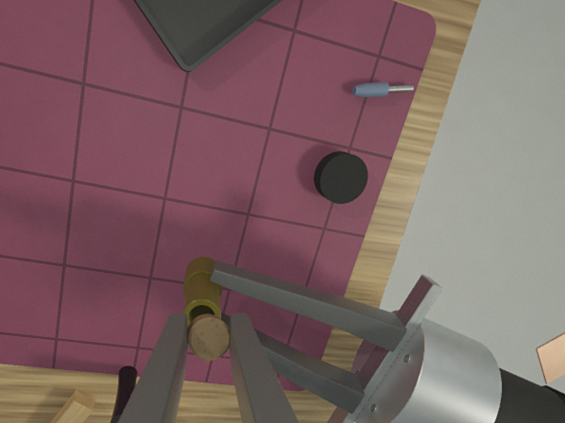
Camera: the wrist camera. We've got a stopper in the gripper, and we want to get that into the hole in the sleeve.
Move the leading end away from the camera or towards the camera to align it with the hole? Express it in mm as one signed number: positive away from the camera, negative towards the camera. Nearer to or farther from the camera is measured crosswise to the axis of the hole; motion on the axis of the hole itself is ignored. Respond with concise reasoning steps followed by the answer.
Leading end at [201, 326], hole at [201, 317]
Gap along the axis ≈ 9.2 mm
Pushed straight in, it lands at [201, 316]
Its miss has a component of 0.1 px towards the camera
Scale that way ≈ 1.88 px/mm
Offset = 0.1 / 1.88 = 0.1 mm
=> 0.1
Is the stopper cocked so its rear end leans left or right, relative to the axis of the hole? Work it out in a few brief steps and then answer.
Leading end at [201, 326]
30 mm back along its center line: [209, 338]
If it were straight, that would be at [200, 363]
The difference has a component of 8.3 px right
At about 2.58 px/mm, that's 8.3 / 2.58 = 3.2 mm
Its rear end leans asin(3.2 / 30) = 6° that way, so its leading end points left
=> Right
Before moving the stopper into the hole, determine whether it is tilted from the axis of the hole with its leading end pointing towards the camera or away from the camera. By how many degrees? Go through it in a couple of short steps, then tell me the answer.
Leading end at [201, 326]
30 mm back along its center line: [209, 338]
If it were straight, that would be at [200, 363]
The difference has a component of 23.0 px towards the camera
At about 2.23 px/mm, that's 23.0 / 2.23 = 10.3 mm
Its rear end leans asin(10.3 / 30) = 20° that way, so its leading end points away from the camera
=> Away, 20 degrees
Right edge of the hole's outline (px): [215, 317]
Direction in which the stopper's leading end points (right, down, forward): [-0.17, -0.01, 0.99]
